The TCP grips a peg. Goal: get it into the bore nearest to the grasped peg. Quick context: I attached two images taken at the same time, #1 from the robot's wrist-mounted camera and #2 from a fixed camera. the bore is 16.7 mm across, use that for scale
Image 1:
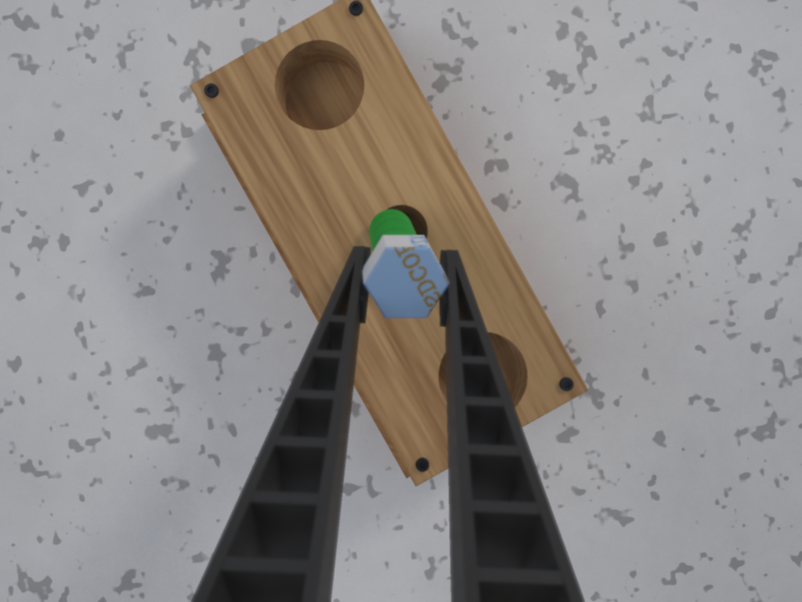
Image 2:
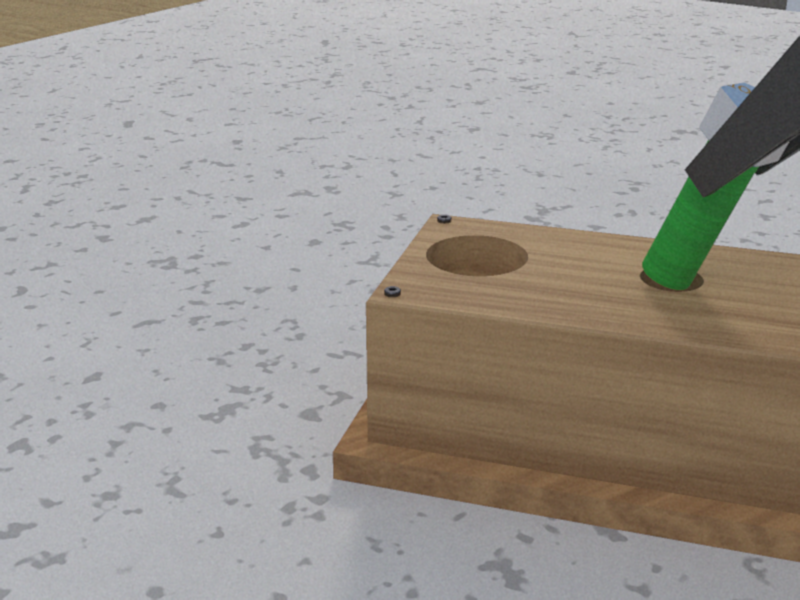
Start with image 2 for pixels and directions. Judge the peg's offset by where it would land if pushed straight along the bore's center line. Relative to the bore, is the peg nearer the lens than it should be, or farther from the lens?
Nearer
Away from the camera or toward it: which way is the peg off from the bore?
toward
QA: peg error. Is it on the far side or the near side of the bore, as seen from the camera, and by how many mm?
Near side, 2.9 mm
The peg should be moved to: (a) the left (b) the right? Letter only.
b
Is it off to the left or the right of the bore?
left
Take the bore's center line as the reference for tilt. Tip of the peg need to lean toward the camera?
Yes
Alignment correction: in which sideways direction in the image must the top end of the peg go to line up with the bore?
Left
